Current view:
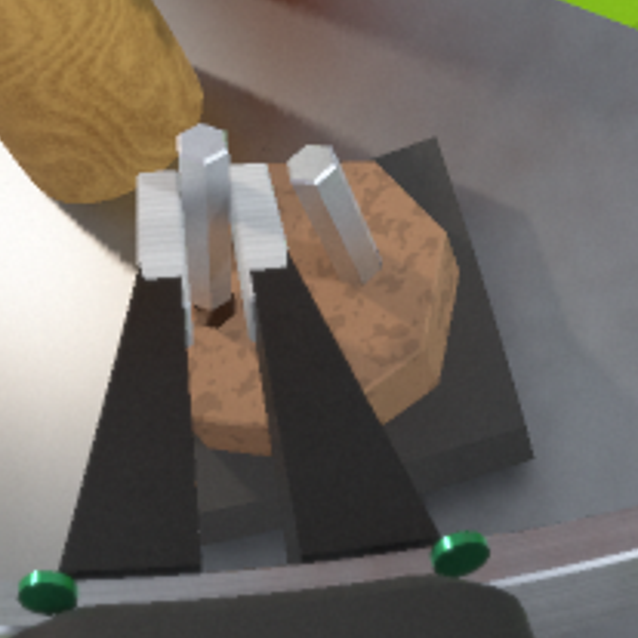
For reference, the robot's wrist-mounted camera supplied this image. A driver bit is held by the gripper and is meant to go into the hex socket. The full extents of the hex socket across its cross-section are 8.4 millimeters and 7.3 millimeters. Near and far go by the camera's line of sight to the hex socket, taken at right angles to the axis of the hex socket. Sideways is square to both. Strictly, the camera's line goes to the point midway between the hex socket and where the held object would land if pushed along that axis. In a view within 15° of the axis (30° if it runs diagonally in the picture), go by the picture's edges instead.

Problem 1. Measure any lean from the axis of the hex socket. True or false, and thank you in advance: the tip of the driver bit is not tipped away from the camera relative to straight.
False

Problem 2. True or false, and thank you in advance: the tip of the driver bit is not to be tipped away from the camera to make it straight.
True

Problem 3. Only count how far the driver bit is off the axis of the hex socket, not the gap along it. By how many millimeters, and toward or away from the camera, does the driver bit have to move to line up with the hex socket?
1.6 mm toward the camera.

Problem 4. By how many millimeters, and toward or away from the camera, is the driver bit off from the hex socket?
1.6 mm away from the camera.

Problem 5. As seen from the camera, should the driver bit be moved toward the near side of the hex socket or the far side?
near

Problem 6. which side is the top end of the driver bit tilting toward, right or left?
right
